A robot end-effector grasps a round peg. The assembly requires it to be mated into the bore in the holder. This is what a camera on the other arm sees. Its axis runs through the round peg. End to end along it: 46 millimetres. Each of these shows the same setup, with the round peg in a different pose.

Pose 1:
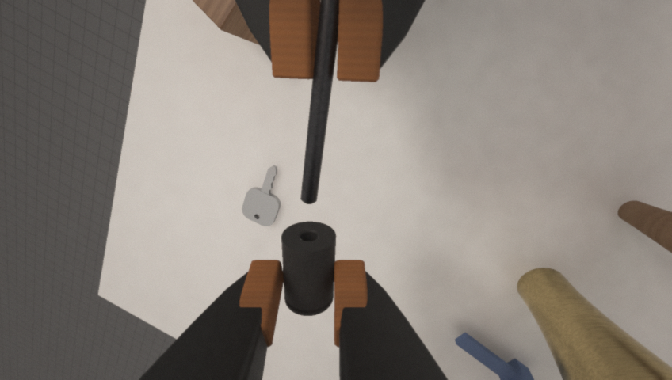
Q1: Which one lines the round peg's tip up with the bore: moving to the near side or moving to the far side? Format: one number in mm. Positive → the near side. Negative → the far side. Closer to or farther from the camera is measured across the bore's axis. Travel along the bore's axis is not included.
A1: 0.0

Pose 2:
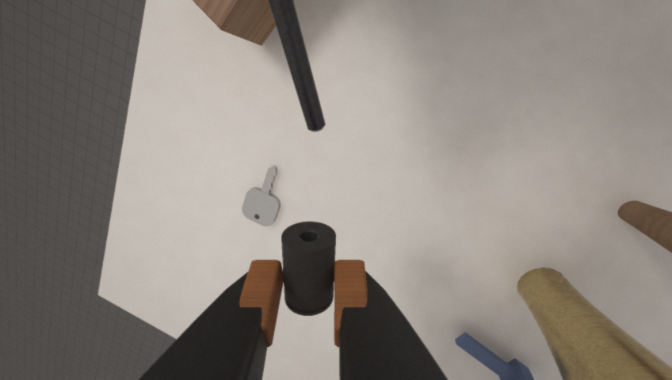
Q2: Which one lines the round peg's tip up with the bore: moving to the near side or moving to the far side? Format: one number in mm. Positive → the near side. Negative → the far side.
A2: -0.4
